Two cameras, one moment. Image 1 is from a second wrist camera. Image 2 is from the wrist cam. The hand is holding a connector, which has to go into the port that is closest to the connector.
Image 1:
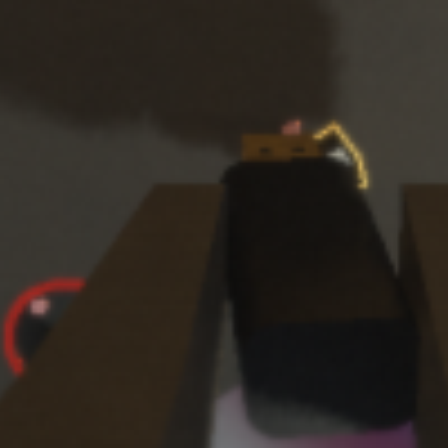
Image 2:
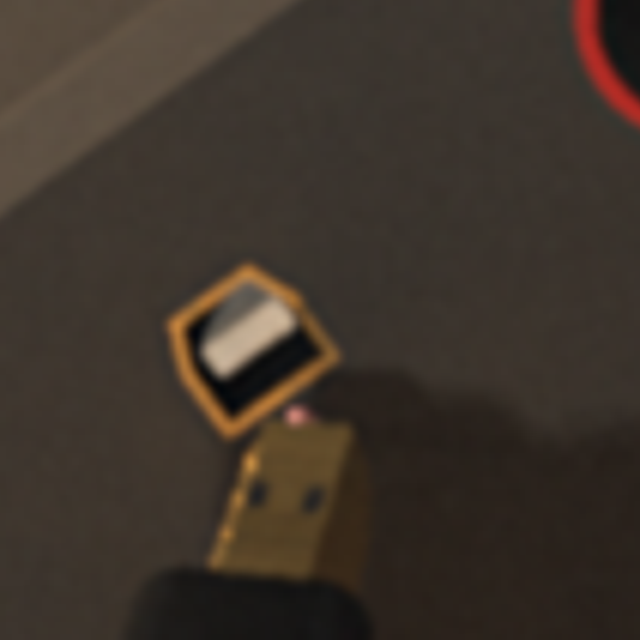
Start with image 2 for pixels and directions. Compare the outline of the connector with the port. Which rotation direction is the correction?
Counterclockwise
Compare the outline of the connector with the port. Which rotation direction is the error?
Clockwise
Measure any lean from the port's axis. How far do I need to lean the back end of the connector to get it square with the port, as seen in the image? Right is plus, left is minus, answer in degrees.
6°
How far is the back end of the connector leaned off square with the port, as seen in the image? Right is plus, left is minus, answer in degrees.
-6°
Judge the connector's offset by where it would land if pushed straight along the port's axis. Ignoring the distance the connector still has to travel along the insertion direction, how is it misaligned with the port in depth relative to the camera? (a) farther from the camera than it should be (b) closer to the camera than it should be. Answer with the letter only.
a
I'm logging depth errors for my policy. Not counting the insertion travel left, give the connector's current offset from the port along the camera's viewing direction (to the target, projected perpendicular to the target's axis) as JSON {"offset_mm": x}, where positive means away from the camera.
{"offset_mm": 2}
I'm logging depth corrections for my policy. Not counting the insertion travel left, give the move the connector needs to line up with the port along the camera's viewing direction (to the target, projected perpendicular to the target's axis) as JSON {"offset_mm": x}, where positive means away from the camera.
{"offset_mm": -2}
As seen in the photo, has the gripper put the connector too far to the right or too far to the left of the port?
It has put it too far to the right.
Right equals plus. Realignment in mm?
-6 mm
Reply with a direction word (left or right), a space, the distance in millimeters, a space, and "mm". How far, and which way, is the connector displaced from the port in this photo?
right 6 mm
